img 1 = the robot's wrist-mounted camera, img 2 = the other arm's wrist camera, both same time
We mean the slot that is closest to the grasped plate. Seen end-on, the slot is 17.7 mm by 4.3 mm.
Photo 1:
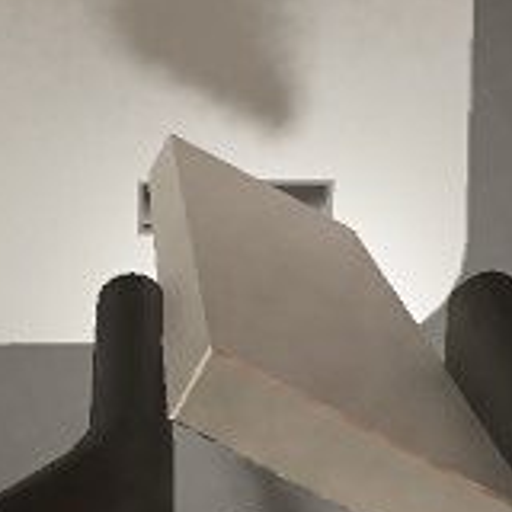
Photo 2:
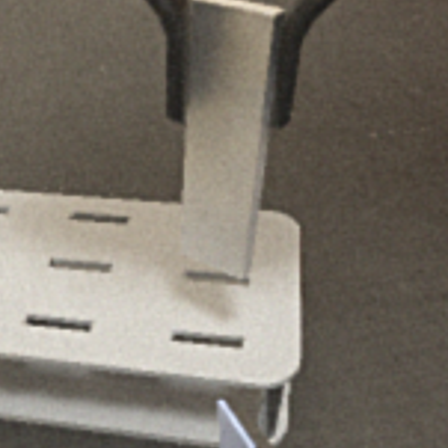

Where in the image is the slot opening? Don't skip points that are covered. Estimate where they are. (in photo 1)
(235, 207)
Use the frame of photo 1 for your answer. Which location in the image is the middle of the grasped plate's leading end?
(251, 200)
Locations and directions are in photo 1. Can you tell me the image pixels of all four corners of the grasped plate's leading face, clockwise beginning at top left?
(170, 131), (353, 228), (331, 269), (148, 172)
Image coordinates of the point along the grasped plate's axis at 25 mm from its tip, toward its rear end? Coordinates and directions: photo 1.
(283, 279)
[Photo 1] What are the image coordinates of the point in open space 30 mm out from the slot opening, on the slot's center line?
(261, 292)
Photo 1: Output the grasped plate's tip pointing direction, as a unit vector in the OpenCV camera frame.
[-0.01, -0.11, 0.99]
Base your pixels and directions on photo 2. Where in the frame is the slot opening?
(208, 337)
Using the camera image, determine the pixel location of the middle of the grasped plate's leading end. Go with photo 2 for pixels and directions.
(214, 263)
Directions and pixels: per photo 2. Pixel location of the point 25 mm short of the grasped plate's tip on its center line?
(223, 167)
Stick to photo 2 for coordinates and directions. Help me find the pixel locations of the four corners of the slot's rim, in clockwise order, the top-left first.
(173, 328), (244, 335), (243, 347), (171, 339)
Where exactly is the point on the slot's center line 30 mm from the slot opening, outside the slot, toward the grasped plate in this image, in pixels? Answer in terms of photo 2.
(215, 236)
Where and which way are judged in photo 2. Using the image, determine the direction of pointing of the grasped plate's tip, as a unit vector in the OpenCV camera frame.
[0.03, 0.75, 0.66]
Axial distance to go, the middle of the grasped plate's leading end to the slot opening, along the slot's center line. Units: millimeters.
19 mm
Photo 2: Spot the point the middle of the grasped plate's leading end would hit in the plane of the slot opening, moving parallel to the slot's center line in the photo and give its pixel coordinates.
(209, 325)
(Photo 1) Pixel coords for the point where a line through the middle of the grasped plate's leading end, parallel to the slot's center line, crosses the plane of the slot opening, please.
(235, 157)
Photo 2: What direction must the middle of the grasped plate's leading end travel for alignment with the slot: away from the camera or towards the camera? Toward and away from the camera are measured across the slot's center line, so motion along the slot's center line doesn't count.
Towards
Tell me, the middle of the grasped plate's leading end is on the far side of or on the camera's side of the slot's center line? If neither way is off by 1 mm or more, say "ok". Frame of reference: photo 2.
Far side
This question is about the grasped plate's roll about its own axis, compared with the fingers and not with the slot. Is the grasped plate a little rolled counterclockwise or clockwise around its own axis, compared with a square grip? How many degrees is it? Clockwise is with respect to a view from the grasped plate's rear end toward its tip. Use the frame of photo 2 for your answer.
28 degrees clockwise
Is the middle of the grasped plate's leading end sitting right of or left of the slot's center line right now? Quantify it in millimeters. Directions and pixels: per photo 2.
0 mm
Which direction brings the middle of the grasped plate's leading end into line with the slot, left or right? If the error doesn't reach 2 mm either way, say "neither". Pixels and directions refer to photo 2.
neither
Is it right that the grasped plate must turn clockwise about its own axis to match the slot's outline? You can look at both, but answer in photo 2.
No
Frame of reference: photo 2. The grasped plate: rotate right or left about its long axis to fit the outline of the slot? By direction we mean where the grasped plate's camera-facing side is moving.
Right
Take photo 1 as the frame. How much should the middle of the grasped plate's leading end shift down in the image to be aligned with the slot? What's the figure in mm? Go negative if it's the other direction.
5
